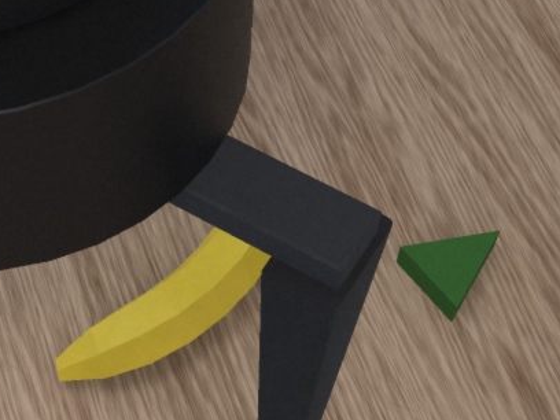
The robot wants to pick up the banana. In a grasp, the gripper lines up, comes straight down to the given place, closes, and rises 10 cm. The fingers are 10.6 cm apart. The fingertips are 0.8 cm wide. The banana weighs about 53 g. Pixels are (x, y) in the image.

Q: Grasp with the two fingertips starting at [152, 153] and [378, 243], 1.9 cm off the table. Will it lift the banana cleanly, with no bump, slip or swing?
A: No.
